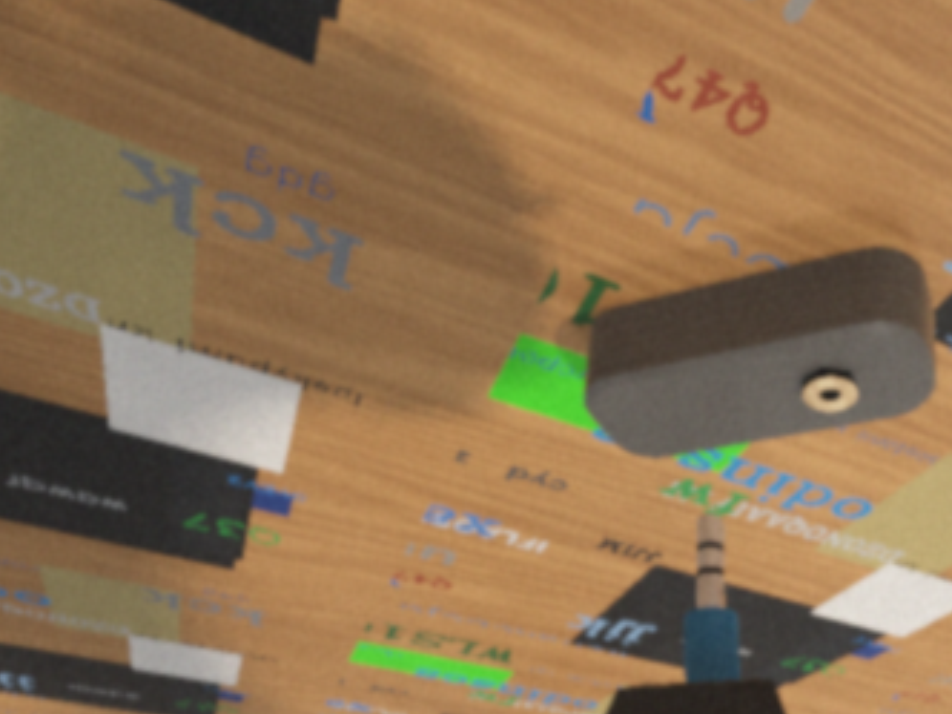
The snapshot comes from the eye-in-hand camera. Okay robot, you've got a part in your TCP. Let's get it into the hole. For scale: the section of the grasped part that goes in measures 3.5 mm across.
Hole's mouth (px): [830, 394]
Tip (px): [709, 518]
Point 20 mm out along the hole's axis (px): [829, 496]
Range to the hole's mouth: 17.8 cm
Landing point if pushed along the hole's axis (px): [722, 260]
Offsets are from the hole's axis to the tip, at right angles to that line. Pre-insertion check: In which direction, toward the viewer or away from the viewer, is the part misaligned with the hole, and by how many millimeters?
Toward the viewer, 31.1 mm
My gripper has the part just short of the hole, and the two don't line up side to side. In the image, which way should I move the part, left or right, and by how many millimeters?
Right, 17.4 mm
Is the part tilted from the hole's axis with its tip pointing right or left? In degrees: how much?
Left, 3.3 degrees
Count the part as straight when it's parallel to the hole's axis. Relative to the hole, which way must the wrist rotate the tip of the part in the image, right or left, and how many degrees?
Right, 3.3 degrees
